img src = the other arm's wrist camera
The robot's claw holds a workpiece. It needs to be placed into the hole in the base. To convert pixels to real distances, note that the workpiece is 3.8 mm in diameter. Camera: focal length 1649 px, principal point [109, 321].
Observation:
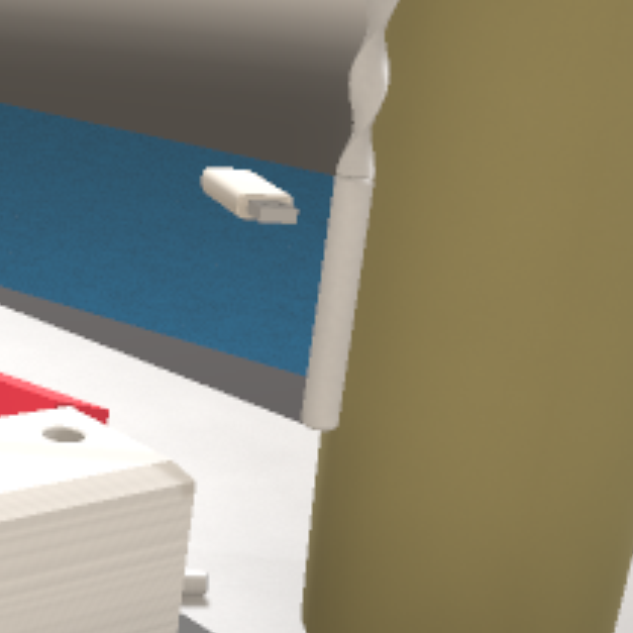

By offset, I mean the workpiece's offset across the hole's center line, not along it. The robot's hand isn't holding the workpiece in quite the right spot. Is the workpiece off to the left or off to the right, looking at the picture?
It's off to the right.
